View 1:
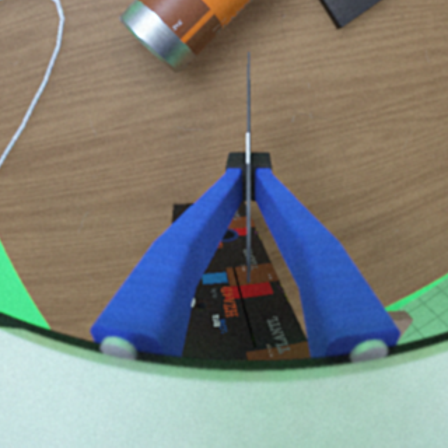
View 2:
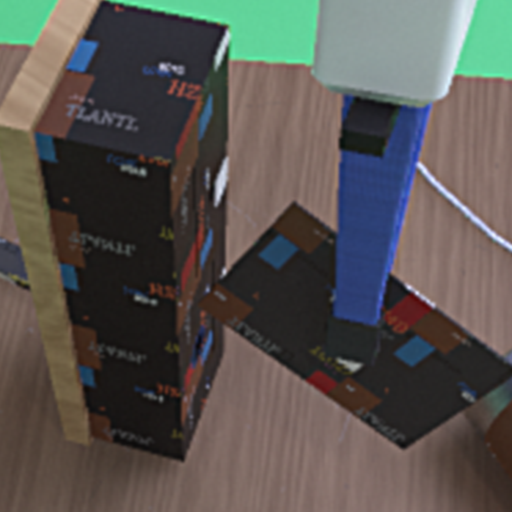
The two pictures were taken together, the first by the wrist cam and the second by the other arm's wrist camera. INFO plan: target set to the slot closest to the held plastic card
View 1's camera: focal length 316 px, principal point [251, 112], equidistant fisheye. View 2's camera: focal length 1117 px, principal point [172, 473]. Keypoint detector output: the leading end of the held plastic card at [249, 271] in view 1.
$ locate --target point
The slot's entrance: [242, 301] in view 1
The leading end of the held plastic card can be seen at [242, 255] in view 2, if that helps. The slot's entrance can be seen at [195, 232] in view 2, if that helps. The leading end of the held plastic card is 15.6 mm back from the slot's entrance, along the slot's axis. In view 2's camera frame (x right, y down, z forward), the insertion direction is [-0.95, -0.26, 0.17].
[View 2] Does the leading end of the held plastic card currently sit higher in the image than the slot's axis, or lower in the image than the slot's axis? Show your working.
Leading end at [242, 255], slot at [195, 232]
Gap along the axis ≈ 15.6 mm
Pushed straight in, it lands at [192, 244]
Its miss has a component of 12.2 px down in the image
Scale that way ≈ 3.38 px/mm
Offset = 12.2 / 3.38 = 3.6 mm
=> Lower
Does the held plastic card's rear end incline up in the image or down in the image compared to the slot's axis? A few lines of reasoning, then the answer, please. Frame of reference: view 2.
Leading end at [242, 255]
50 mm back along its center line: [371, 349]
If it were straight, that would be at [406, 294]
The difference has a component of 63.0 px down in the image
At about 3.37 px/mm, that's 63.0 / 3.37 = 18.7 mm
Its rear end leans asin(18.7 / 50) = 22° that way, so its leading end points up in the image
=> Down
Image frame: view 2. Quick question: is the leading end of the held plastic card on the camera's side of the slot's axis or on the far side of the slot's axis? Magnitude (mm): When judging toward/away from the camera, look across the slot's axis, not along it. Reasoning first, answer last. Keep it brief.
View 2: leading end at [242, 255], slot at [195, 232]
View 1: leading end at [249, 271], slot at [242, 301]
Let g be the gap along the axis, d the offset away from view 2's camera, and s the offset downward in view 2
s ≈ 3.6 mm
In view 2 it looks 15.1 mm out along the axis: 0.98 g + 0.2 d = 15.1
In view 1 it looks 3.1 mm across the axis (right is positive): -0.73 d + 0.68 s = 3.1
Solving: g = 15.6 mm, d = -0.9 mm
=> Camera's side, 0.9 mm
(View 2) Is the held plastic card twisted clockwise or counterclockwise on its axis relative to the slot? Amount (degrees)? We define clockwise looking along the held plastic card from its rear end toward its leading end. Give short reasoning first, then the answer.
Across its leading end, its midline runs from [198, 301] to [290, 204]
Matched to the slot, that would run from [204, 290] to [285, 215]
So it's rolled about 11° clockwise
=> Clockwise, 11 degrees
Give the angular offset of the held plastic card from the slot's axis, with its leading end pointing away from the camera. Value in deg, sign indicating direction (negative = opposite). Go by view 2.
-20
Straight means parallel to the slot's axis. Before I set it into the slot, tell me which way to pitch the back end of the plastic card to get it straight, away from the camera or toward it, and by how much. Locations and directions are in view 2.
Toward the camera by 20°
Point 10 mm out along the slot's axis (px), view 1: [242, 285]
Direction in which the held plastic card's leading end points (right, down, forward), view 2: [-0.81, -0.54, -0.22]
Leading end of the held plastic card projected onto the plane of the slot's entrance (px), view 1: [249, 298]
